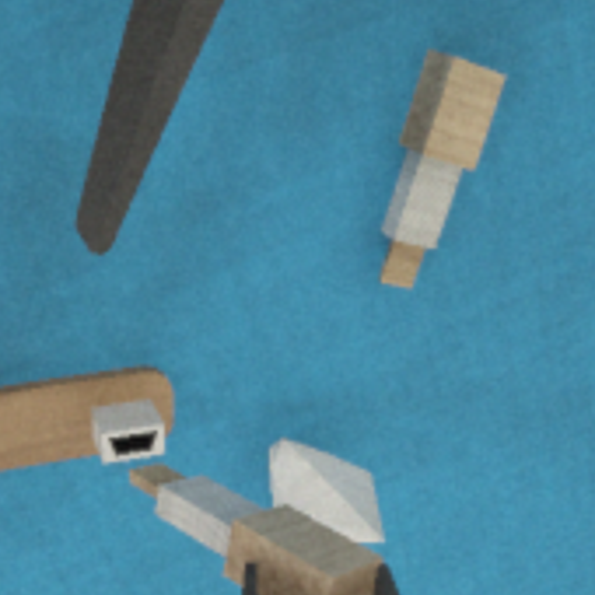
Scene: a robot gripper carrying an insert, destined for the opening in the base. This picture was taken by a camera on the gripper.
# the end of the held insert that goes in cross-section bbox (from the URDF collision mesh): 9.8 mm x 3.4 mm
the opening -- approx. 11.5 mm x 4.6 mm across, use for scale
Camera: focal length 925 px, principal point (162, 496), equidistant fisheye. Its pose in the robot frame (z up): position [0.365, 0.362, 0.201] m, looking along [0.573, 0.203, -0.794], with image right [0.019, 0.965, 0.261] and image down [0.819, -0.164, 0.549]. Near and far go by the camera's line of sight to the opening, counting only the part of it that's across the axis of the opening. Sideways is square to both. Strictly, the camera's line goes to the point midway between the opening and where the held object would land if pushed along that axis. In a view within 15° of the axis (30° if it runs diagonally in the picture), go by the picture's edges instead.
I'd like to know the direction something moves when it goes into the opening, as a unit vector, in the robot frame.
[0.00, 0.00, -1.00]
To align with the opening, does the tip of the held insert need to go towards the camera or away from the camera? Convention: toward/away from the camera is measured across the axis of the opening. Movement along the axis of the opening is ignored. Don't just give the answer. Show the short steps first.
Tip at (143, 472), opening at (133, 443)
Gap along the axis ≈ 16.4 mm
Pushed straight in, it lands at (126, 436)
Its miss has a component of 9.3 px towards the camera
Scale that way ≈ 3.45 px/mm
Offset = 9.3 / 3.45 = 2.7 mm
Answer: Away
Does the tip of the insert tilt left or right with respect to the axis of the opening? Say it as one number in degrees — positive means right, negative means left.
-25
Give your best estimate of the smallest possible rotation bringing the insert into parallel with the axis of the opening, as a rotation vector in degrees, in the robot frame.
[26, 2, 0]
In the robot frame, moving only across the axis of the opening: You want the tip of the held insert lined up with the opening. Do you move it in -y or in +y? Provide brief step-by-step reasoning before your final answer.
Move right ≈ 0.8 mm, along [-0.33, 0.95, 0.00]
Move away from the camera ≈ 2.7 mm, along [0.95, 0.33, 0.00]
y: 0.8 × 0.95 + 2.7 × 0.33 = 1.7 mm
Answer: +y
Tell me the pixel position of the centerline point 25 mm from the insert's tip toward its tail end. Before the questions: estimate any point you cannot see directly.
(220, 518)
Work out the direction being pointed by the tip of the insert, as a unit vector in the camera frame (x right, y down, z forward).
[-0.66, -0.40, 0.64]
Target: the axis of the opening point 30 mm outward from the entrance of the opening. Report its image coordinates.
(166, 513)
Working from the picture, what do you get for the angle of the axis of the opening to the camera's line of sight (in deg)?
34
